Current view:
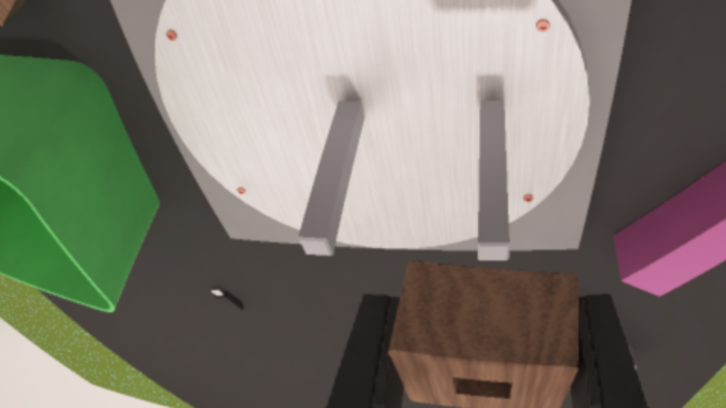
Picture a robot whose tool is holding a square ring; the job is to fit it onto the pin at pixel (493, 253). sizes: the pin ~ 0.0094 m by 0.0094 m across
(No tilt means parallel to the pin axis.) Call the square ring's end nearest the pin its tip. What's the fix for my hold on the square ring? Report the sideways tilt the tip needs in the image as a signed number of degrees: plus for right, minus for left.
-5.7°

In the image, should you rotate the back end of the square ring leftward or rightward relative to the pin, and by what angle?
Rightward, 5.7°

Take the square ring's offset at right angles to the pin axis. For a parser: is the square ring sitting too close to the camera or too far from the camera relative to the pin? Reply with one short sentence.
It is too close to the camera.

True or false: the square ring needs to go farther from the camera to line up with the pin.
True

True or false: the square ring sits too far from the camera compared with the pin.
False
